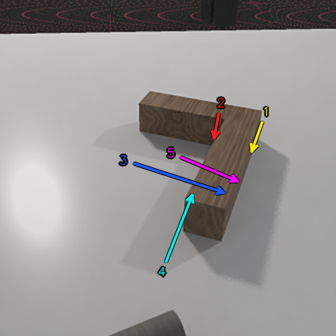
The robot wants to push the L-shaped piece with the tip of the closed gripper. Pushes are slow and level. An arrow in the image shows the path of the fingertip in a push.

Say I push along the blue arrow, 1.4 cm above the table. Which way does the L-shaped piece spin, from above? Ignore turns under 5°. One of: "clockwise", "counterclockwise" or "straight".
counterclockwise
